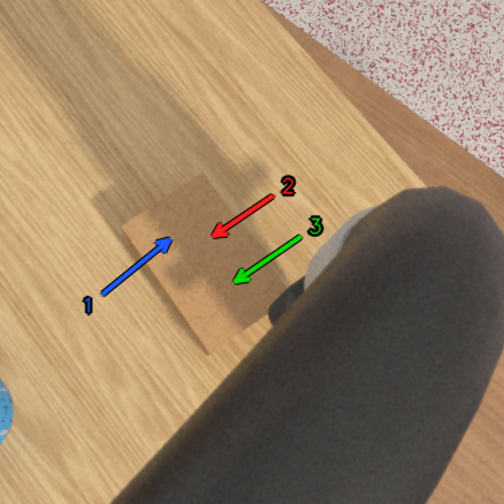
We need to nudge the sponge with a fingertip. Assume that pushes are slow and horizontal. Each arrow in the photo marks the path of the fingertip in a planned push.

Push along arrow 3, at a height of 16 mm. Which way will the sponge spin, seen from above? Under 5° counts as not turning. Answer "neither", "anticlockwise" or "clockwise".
clockwise
